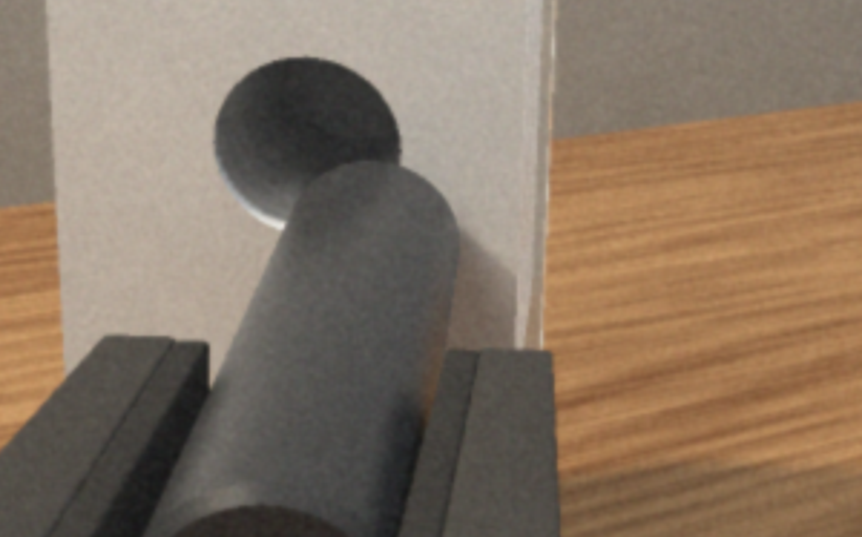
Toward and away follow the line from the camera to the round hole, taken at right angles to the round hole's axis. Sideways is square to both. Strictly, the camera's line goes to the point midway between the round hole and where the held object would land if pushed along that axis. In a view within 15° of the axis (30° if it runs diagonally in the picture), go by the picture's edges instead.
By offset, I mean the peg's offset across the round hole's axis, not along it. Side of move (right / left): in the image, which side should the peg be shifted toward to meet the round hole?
Left
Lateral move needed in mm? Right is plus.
-9.4 mm
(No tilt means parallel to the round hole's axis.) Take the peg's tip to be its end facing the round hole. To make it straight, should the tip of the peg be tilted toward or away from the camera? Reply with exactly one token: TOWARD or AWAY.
TOWARD
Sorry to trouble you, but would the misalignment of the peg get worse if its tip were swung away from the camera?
Yes
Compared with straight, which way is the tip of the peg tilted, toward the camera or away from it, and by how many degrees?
Away from the camera, 3°
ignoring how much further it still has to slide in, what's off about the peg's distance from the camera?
it's too far
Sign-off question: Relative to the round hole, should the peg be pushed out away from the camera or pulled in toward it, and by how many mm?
In toward the camera, 5.2 mm
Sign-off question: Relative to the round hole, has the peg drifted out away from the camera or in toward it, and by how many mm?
Out away from the camera, 5.2 mm
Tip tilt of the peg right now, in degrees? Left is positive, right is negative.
+2°
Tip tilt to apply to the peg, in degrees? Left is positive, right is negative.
-2°
